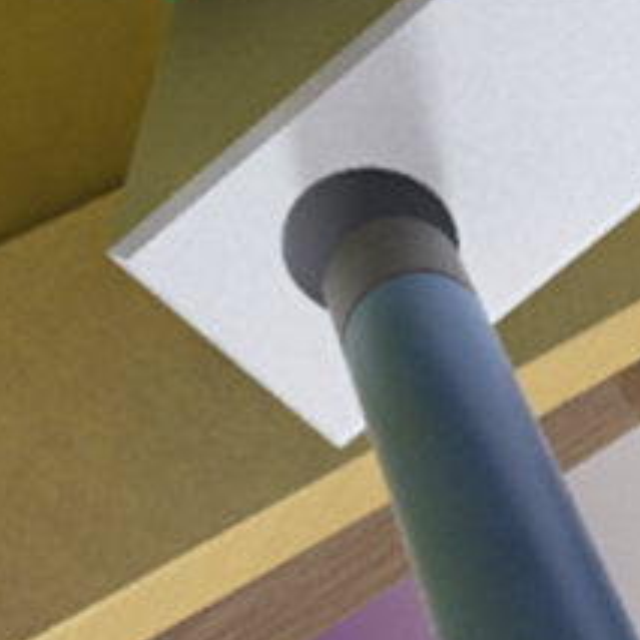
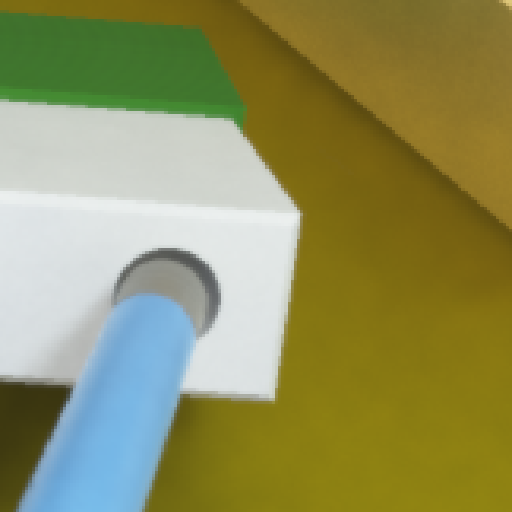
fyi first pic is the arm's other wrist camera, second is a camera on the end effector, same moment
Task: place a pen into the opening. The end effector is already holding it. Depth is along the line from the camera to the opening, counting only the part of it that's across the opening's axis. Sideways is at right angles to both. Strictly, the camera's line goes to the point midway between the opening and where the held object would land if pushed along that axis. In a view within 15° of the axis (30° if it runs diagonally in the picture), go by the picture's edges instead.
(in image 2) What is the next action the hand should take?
Swing the pen's tail end 14 degrees right and 7 degrees to the far side, pivoting on its leading end. Move the pen 2.0 mm to the far side. Then push it straight in.
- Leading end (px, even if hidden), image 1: (392, 279)
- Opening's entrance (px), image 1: (370, 245)
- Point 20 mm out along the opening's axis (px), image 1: (353, 385)
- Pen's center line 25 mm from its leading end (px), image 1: (439, 398)
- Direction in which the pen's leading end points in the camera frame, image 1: [-0.27, -0.26, 0.93]
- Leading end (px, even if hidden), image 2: (164, 298)
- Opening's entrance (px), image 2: (166, 299)
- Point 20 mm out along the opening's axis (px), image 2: (191, 358)
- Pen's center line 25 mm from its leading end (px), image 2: (135, 371)
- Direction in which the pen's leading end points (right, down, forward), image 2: [0.26, -0.25, 0.93]
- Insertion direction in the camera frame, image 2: [0.00, -0.27, 0.96]
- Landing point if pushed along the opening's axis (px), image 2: (159, 286)
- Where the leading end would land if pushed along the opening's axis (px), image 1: (395, 250)
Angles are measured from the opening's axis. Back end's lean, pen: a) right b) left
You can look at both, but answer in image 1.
a
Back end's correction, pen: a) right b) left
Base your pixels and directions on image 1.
b
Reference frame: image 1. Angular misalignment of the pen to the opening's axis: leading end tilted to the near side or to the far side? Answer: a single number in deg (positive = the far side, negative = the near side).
13
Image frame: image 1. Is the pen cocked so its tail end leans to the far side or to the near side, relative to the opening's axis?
Near side
